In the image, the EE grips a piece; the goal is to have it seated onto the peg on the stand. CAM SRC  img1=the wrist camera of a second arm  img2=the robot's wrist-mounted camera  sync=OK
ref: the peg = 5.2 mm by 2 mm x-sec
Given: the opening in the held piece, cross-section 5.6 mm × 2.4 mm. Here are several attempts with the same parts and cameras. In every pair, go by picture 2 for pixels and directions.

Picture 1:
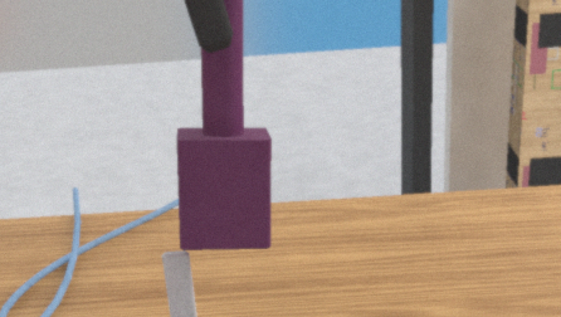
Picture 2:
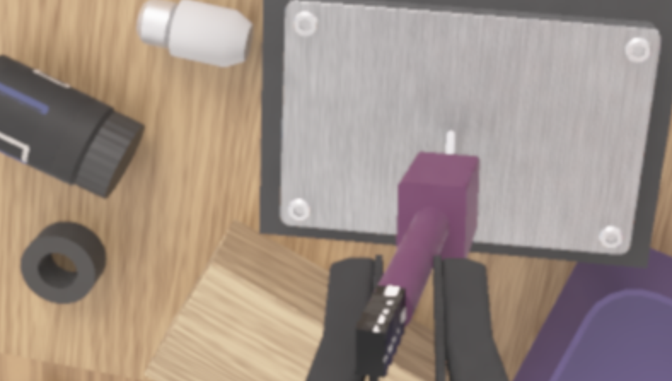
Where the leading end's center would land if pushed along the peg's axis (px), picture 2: (447, 187)
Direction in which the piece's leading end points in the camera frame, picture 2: [0.20, -0.22, 0.96]

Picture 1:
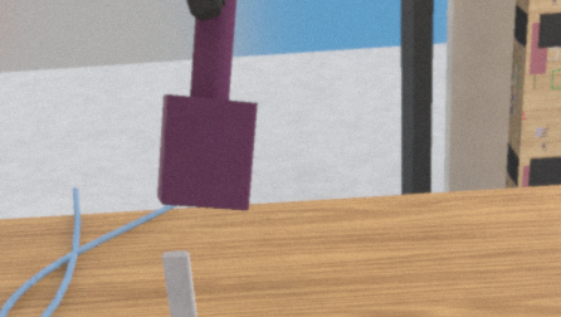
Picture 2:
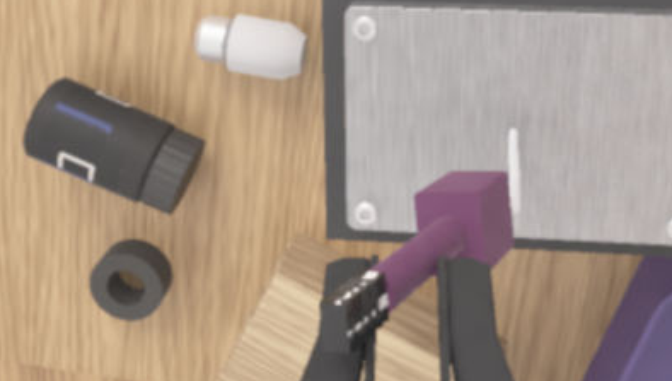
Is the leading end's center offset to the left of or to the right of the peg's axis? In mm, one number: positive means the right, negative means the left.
-7
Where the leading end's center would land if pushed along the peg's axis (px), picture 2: (481, 196)
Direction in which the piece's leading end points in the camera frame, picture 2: [0.37, -0.12, 0.92]

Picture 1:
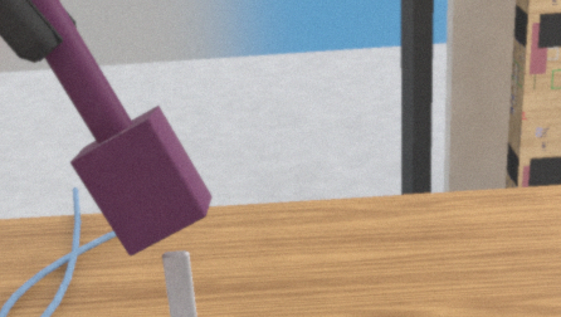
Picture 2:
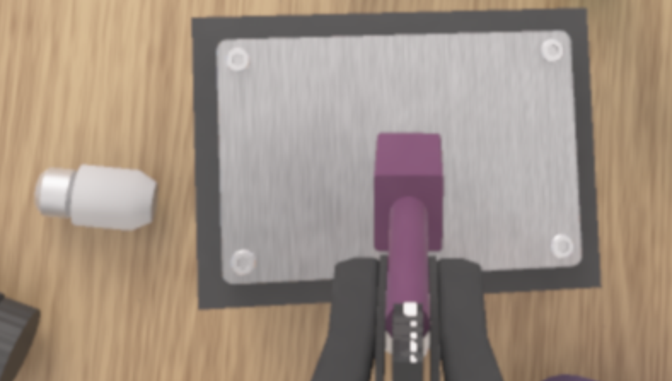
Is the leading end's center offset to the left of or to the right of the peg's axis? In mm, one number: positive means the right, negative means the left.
-1
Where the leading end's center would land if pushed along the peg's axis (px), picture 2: (406, 167)
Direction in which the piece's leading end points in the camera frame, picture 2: [0.01, -0.35, 0.94]
